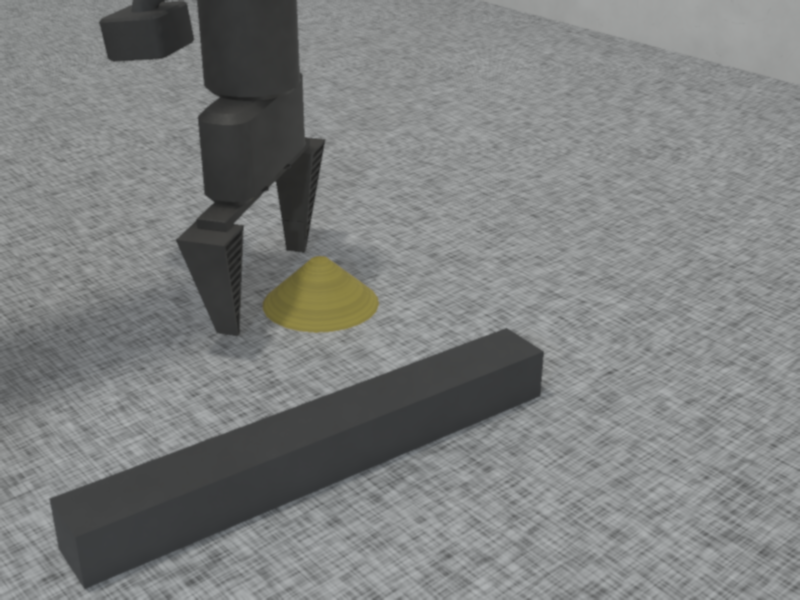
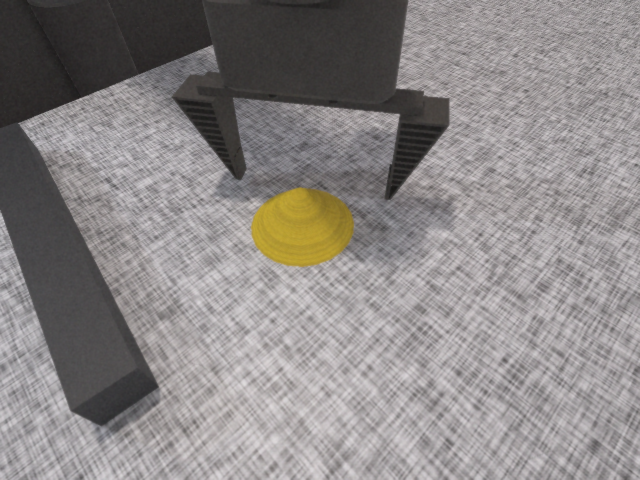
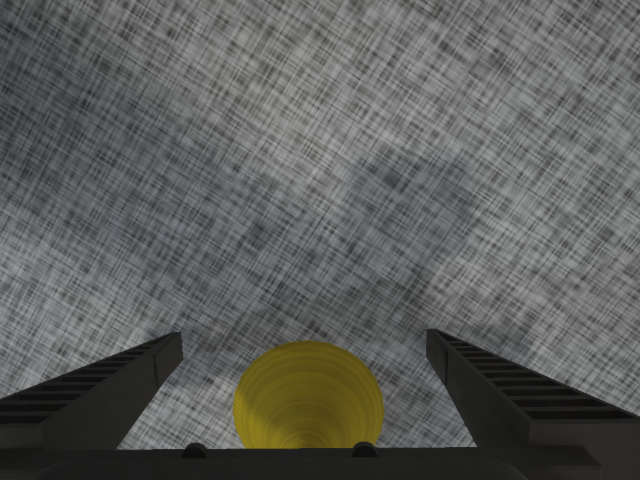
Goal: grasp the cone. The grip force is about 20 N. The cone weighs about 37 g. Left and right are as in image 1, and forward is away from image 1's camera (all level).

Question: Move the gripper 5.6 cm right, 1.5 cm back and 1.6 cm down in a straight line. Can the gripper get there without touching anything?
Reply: No
